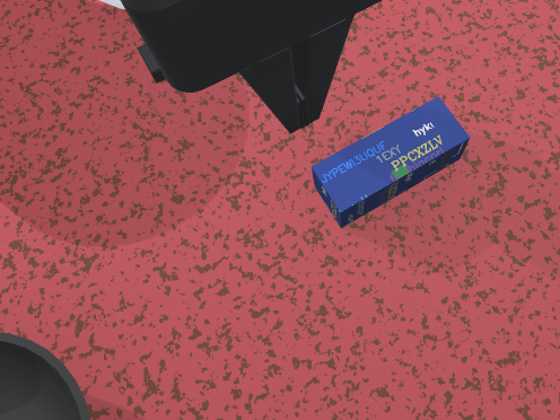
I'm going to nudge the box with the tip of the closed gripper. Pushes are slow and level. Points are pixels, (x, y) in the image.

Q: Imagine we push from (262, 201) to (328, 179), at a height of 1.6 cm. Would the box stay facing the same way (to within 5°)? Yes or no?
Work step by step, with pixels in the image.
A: In the image, it goes mostly right.
The center of mass is at (389, 162). Projected to the push's height, it's at (390, 158).
The push's line passes through the center of mass.
Pushing right, through the center of mass, slides it with almost no turn.
Answer: Yes
